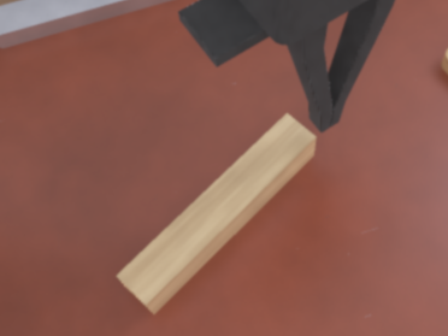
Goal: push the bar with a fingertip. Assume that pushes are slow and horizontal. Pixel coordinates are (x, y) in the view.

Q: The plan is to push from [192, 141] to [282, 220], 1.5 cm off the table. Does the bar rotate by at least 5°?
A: Yes.
